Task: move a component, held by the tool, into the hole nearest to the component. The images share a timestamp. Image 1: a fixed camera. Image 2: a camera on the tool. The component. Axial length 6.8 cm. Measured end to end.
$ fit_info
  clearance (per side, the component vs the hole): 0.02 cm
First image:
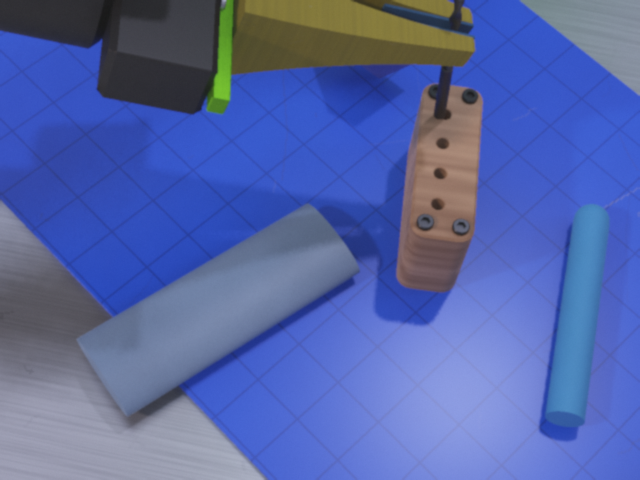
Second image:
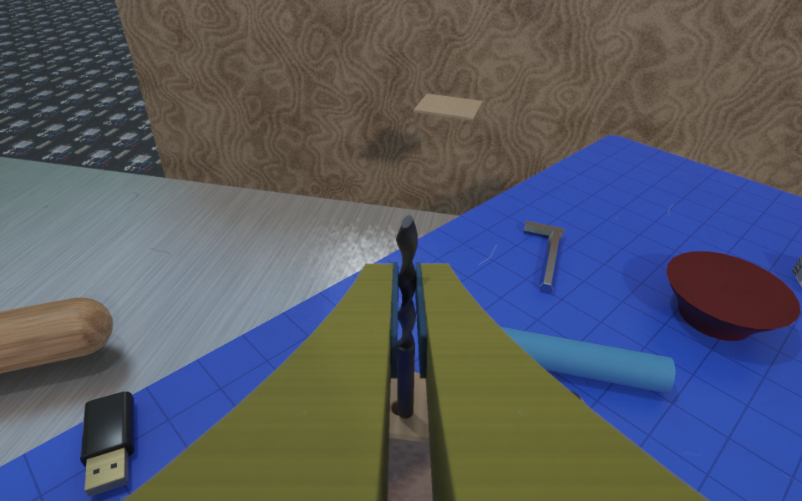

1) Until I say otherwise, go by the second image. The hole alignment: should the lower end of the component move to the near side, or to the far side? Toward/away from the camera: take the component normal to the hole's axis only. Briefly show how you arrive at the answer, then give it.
The second image: leading end at (405, 412), hole at (399, 407)
The first image: leading end at (439, 115), hole at (445, 114)
Let g be the gap along the axis, d the offset away from the second image's camera, and s the offset to the right in the second image
s ≈ 1.7 mm
In the second image it looks -1.3 mm out along the axis: 0.59 g + 0.81 d - 0.01 s = -1.3
In the first image it looks -2.0 mm across the axis (right is positive): 0.97 d + 0.24 s = -2.0
Solving: g = 1.2 mm, d = -2.5 mm
Answer: Far side

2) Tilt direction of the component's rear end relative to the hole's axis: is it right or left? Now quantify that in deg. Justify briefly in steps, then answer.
Leading end at (405, 412)
50 mm back along its center line: (406, 287)
If it were straight, that would be at (412, 279)
The difference has a component of 5.4 px left
At about 4.39 px/mm, that's 5.4 / 4.39 = 1.2 mm
Its rear end leans asin(1.2 / 50) = 1° that way, so its leading end points right
Answer: Left, 1°

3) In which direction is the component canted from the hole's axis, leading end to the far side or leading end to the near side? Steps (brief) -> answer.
Leading end at (405, 412)
50 mm back along its center line: (406, 287)
If it were straight, that would be at (412, 279)
The difference has a component of 7.7 px to the near side
At about 2.83 px/mm, that's 7.7 / 2.83 = 2.7 mm
Its rear end leans asin(2.7 / 50) = 3° that way, so its leading end points to the far side
Answer: Far side

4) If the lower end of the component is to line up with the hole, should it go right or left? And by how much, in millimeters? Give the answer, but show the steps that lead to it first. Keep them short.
Leading end at (405, 412), hole at (399, 407)
Gap along the axis ≈ 1.2 mm
Pushed straight in, it lands at (405, 415)
Its miss has a component of 5.9 px right
Scale that way ≈ 3.42 px/mm
Offset = 5.9 / 3.42 = 1.7 mm
Answer: Left, 1.7 mm
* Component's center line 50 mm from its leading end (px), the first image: (452, 32)
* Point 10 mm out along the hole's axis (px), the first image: (449, 99)
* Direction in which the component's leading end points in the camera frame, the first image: [-0.01, 0.50, 0.87]
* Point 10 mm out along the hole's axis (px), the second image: (400, 385)
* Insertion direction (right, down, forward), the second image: [-0.03, 0.80, 0.60]
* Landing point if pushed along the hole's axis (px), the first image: (438, 117)
